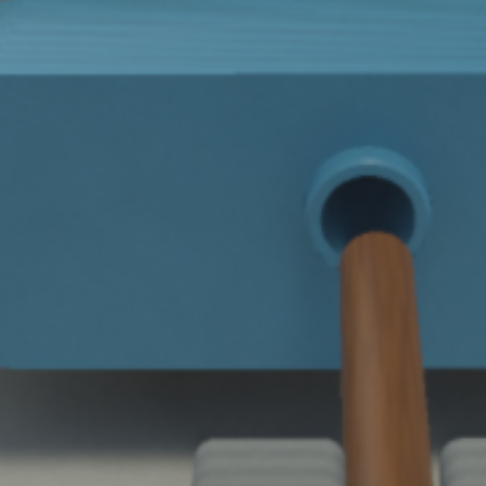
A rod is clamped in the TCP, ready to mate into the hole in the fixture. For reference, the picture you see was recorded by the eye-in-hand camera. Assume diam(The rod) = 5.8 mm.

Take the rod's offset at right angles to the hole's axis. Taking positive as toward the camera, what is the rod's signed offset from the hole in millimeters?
+1 mm

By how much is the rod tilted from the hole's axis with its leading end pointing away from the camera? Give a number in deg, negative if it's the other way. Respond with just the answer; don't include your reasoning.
0

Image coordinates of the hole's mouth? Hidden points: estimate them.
x=368, y=219

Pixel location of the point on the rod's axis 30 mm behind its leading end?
x=387, y=455

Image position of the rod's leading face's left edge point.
x=339, y=268

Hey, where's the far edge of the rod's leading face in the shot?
x=378, y=299

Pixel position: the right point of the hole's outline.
x=415, y=217

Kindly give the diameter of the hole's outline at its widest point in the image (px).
96 px

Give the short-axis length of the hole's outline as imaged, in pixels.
88 px

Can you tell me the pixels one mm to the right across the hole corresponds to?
12.0

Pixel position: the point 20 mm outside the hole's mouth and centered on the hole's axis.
x=373, y=326

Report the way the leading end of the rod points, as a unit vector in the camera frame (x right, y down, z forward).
[0.01, -0.50, 0.87]

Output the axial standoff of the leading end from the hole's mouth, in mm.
11 mm

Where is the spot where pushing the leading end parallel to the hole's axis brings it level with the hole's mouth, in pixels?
x=372, y=208
